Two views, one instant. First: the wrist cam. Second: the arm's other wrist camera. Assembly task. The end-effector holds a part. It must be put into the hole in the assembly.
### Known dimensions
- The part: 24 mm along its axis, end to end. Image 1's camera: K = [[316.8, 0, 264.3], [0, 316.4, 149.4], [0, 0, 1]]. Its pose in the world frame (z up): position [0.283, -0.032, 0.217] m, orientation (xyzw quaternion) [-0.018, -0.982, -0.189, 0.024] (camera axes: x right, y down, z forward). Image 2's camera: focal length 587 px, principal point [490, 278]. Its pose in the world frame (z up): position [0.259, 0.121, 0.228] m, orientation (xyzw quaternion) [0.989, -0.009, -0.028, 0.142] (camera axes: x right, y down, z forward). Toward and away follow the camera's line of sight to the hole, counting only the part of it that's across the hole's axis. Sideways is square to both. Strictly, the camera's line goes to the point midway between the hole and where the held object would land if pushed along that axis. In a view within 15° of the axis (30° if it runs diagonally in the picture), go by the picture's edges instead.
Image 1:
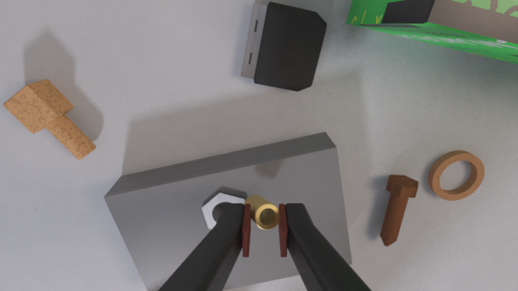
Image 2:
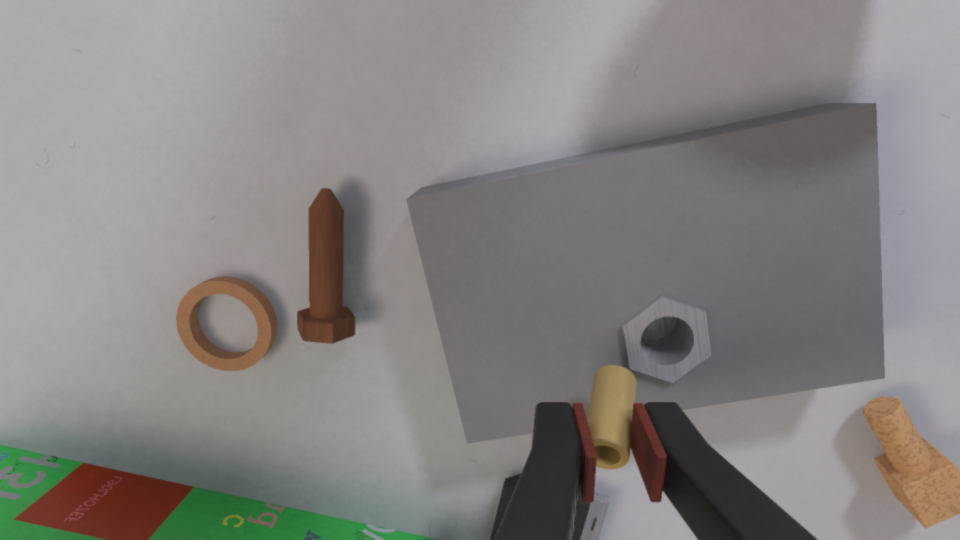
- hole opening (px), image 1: [226, 213]
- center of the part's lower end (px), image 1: [254, 206]
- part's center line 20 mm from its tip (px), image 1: [265, 214]
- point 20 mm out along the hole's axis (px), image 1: [223, 238]
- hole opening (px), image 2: [667, 341]
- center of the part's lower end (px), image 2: [614, 380]
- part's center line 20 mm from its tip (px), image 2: [607, 440]
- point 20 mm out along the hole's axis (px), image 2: [686, 372]
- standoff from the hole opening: 7 mm
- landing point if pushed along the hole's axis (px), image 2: [611, 368]
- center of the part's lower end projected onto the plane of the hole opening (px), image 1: [254, 198]
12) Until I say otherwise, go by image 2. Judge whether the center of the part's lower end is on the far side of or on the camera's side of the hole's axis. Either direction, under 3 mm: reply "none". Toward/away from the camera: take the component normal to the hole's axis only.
none
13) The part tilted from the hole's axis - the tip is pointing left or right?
right
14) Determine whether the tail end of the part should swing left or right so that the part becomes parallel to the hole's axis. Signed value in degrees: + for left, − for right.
-20
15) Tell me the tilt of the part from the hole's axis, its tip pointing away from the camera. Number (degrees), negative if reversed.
-14
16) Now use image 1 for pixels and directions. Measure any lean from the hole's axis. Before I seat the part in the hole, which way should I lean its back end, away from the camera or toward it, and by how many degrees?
Away from the camera, by 22 degrees.
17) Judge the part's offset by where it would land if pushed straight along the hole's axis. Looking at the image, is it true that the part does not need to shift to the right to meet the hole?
Yes
